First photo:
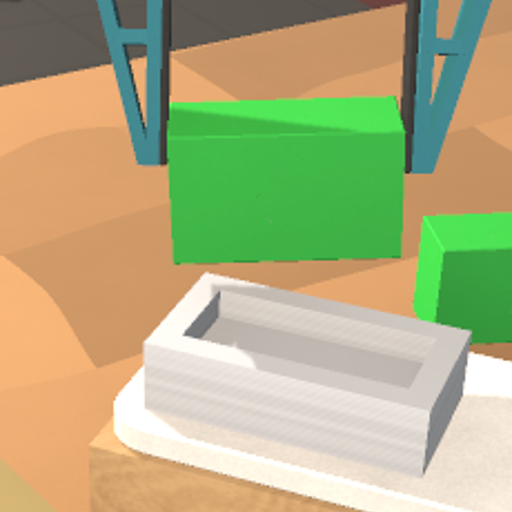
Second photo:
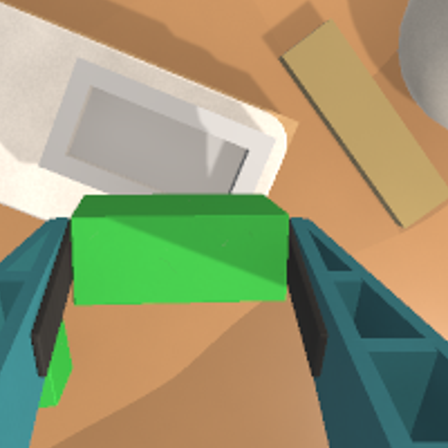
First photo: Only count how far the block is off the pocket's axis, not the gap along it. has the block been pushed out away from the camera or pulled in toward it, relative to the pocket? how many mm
pushed out away from the camera, 17 mm

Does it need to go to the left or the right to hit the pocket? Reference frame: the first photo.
right

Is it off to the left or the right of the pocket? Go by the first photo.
left

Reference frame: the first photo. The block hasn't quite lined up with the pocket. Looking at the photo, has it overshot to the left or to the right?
It has overshot to the left.

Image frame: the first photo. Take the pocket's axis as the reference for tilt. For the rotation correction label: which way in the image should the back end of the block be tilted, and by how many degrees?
Right, 4°

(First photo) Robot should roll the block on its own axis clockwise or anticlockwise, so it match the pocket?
clockwise

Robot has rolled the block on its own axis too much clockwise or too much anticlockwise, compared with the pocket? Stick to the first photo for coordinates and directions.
anticlockwise
